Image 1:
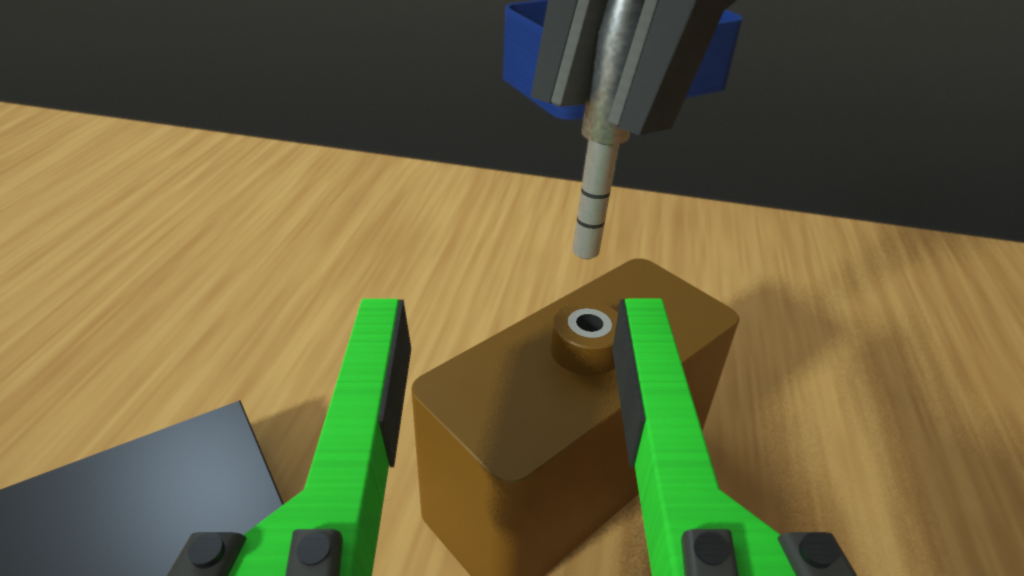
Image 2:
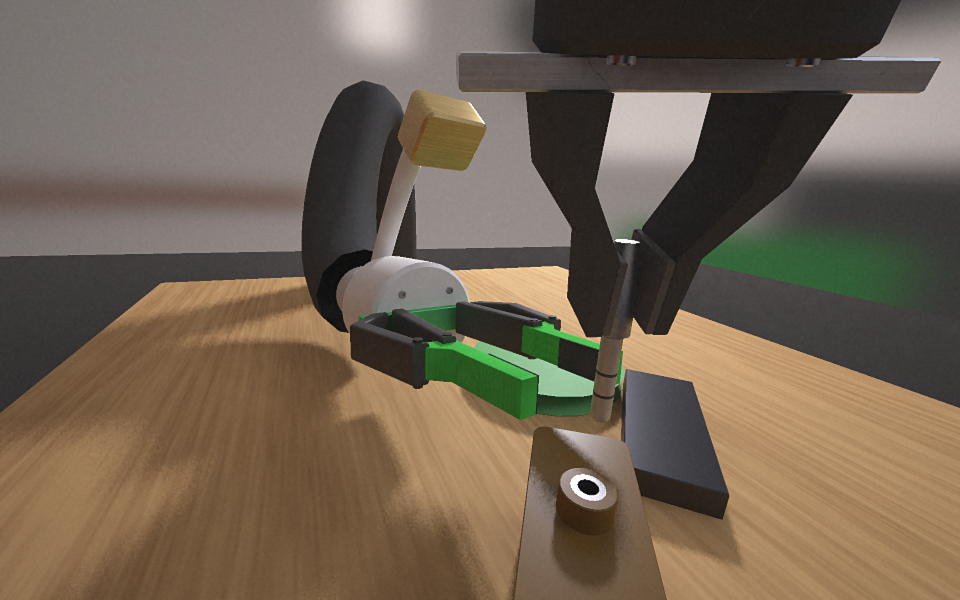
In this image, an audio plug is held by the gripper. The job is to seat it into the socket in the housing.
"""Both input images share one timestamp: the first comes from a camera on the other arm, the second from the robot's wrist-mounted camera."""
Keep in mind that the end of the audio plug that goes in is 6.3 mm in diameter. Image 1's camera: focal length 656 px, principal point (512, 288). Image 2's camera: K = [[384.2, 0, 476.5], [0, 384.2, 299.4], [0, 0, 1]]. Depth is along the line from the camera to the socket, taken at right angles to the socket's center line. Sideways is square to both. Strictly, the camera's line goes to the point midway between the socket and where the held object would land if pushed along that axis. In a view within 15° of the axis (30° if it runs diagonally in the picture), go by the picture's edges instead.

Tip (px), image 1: (585, 254)
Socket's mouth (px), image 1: (589, 322)
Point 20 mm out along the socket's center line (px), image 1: (599, 259)
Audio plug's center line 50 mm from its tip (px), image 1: (621, 34)
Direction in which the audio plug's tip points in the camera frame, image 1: [-0.07, 0.79, 0.61]
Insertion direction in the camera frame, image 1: [-0.04, 0.79, 0.61]
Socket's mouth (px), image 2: (588, 487)
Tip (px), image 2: (599, 418)
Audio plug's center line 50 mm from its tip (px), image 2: (623, 267)
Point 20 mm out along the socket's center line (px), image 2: (596, 435)
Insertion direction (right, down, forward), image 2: [-0.05, 0.96, 0.29]
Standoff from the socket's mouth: 23 mm
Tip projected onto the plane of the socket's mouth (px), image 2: (589, 477)
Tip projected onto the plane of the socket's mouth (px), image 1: (575, 328)
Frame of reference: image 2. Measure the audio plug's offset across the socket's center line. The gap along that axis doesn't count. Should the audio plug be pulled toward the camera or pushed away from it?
pulled
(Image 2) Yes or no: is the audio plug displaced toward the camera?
No
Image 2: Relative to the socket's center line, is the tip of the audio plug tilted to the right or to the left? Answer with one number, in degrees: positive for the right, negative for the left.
1
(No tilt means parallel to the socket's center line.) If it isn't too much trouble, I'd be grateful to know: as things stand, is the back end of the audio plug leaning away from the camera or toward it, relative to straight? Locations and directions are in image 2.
Toward
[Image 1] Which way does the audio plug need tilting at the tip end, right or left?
Right
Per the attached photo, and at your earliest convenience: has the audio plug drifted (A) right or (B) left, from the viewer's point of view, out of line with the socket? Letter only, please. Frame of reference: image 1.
B
